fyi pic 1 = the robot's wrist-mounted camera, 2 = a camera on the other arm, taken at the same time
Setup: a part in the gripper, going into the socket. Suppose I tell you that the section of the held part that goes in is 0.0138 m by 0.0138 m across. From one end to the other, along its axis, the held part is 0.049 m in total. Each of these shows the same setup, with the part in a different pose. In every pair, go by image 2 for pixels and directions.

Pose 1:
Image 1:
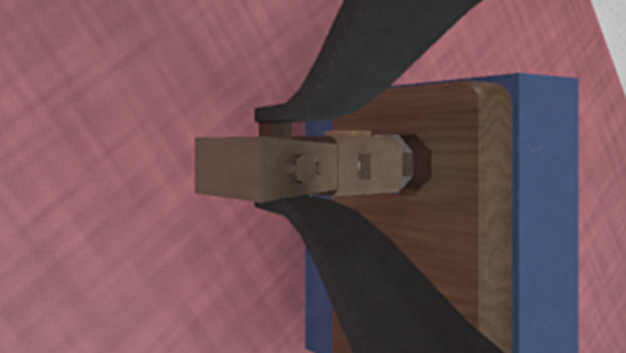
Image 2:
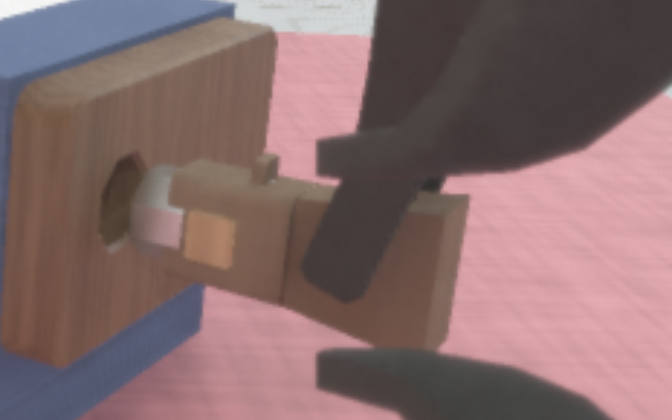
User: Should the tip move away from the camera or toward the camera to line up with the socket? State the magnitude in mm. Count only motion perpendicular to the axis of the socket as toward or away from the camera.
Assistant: 0.0 mm
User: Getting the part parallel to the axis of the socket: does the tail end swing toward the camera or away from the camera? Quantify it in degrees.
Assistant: 0°
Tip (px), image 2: (147, 207)
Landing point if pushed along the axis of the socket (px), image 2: (123, 201)
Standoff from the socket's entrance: 4.4 mm

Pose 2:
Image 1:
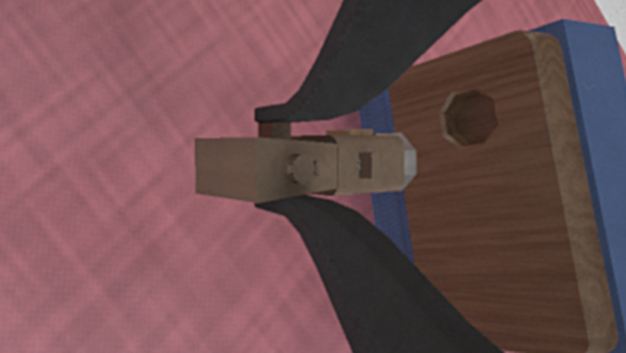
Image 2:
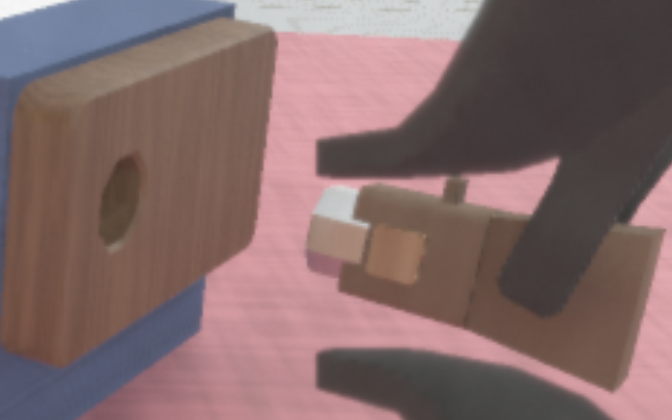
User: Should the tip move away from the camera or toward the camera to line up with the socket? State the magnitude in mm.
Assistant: Toward, 10.7 mm
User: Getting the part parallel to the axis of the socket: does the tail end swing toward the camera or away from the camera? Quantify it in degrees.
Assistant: Toward, 1°
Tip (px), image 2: (322, 227)
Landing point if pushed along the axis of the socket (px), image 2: (154, 187)
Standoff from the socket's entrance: 30.1 mm

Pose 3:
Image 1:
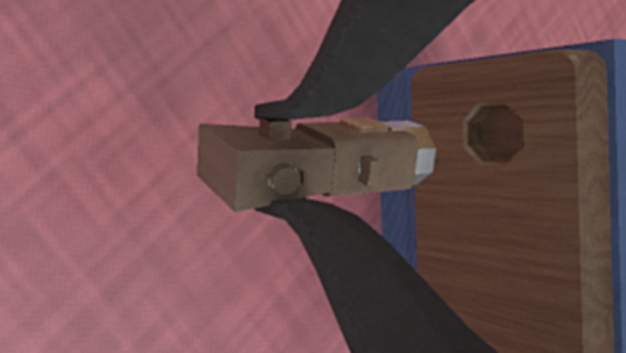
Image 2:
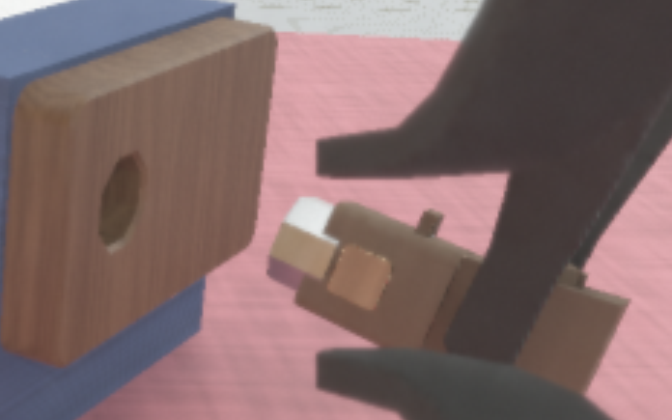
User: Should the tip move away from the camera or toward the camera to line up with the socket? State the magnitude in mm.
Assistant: Toward, 3.0 mm
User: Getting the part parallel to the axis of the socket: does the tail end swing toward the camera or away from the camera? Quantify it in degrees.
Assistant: Toward, 4°
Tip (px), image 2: (288, 235)
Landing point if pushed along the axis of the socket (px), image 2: (132, 197)
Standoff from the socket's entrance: 27.6 mm

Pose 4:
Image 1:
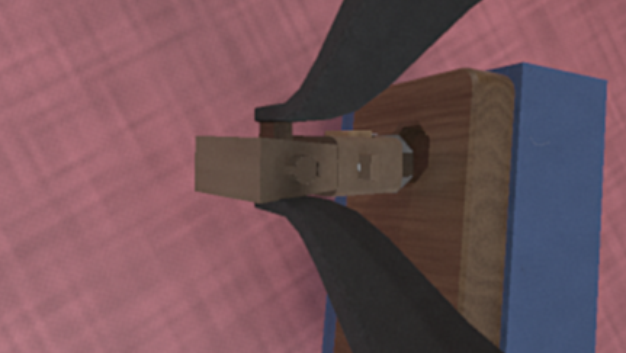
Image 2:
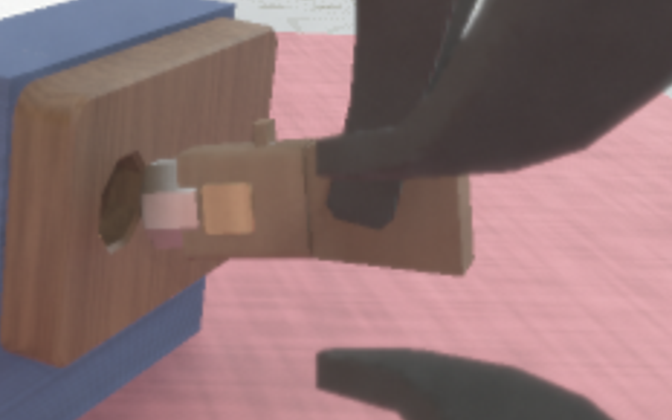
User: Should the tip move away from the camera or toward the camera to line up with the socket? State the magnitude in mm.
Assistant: Toward, 2.7 mm
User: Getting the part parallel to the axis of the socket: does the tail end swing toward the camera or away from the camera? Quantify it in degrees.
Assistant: Toward, 4°
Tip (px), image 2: (154, 203)
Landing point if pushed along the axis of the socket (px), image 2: (131, 198)
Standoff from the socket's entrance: 4.2 mm
